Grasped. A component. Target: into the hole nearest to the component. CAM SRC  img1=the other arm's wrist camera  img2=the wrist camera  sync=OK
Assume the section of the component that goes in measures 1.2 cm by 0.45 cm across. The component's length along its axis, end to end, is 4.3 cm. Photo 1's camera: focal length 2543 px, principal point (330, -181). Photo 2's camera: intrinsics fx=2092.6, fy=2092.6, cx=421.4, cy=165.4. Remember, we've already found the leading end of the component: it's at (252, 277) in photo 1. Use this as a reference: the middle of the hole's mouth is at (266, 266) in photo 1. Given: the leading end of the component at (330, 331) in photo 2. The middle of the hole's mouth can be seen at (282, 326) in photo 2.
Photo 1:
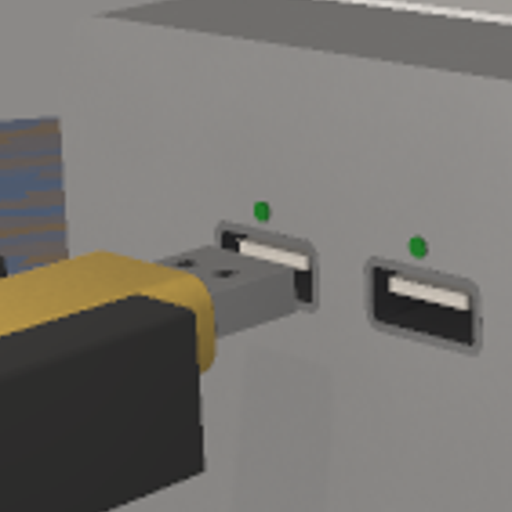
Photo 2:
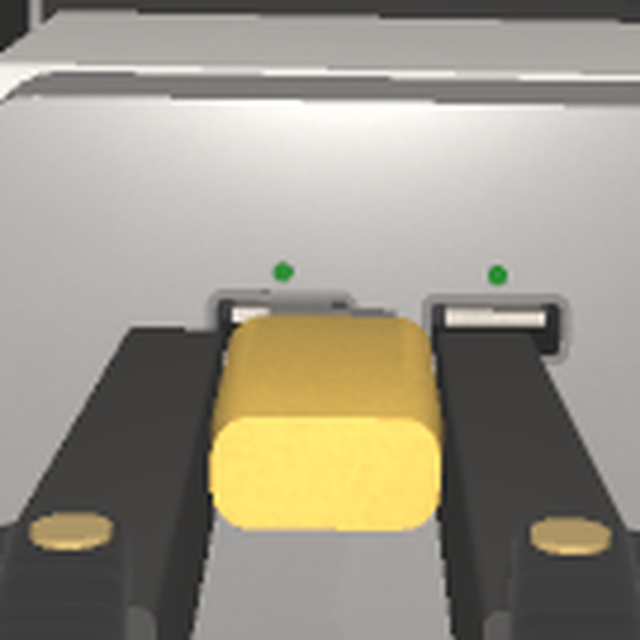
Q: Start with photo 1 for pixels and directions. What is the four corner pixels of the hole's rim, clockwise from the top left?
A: (221, 229), (311, 250), (313, 304), (224, 281)
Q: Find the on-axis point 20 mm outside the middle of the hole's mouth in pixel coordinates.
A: (104, 316)
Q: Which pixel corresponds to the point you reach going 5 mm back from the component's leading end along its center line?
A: (212, 290)
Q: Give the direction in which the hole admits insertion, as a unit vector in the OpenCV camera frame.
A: [0.72, -0.11, 0.69]
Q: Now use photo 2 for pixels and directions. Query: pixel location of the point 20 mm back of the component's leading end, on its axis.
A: (329, 389)
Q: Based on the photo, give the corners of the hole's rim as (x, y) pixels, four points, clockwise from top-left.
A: (216, 299), (348, 301), (347, 353), (216, 351)
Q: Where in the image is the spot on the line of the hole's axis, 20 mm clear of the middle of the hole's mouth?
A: (275, 382)
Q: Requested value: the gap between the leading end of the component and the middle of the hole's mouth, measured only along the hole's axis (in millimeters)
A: 6.0
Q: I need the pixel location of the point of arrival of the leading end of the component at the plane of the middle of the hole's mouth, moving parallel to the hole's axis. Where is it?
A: (331, 315)
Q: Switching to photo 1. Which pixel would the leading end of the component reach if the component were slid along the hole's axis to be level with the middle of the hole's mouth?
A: (300, 263)
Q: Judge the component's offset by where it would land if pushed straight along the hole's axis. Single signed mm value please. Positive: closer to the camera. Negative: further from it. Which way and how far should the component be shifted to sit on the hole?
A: -4.8
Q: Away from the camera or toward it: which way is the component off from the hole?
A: toward
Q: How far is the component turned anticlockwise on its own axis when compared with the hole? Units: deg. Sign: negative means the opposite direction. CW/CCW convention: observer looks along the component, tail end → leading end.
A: 0
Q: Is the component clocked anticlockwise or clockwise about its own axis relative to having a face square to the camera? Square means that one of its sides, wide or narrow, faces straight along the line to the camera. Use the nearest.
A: clockwise
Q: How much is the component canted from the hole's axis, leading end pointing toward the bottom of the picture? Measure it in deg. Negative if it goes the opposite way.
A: 0
